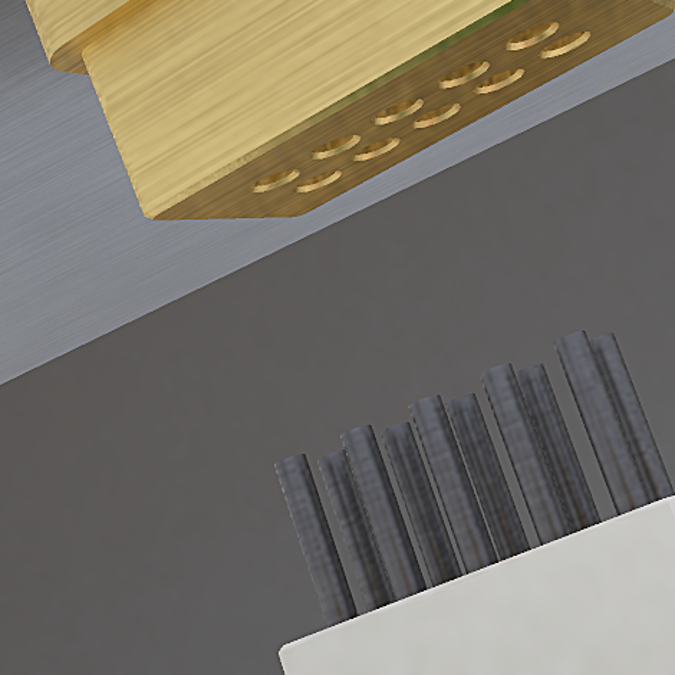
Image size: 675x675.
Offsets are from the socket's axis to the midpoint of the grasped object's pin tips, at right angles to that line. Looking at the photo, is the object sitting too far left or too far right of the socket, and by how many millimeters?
Too far left, 5 mm
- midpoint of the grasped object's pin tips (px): (442, 399)
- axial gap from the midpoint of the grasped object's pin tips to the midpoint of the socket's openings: 18 mm
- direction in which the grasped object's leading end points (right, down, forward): [-0.35, -0.92, 0.19]
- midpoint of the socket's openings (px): (417, 114)
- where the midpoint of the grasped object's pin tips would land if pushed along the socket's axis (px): (338, 144)

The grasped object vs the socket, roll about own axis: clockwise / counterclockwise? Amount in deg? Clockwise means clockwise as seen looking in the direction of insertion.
clockwise, 4 degrees

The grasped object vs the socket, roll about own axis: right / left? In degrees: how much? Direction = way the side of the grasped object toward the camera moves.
right, 4 degrees
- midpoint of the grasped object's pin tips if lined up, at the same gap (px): (522, 366)

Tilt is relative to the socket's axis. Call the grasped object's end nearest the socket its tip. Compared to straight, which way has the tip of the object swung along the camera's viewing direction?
Away from the camera

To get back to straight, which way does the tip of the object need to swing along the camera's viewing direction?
Toward the camera
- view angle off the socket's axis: 75 degrees
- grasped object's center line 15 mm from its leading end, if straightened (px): (535, 626)
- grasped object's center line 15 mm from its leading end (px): (524, 631)

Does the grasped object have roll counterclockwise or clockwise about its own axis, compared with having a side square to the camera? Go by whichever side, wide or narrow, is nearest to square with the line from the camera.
counterclockwise

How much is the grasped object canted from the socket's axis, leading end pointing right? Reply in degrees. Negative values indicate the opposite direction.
3

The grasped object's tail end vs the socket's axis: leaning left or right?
left
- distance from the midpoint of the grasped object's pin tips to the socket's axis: 5 mm
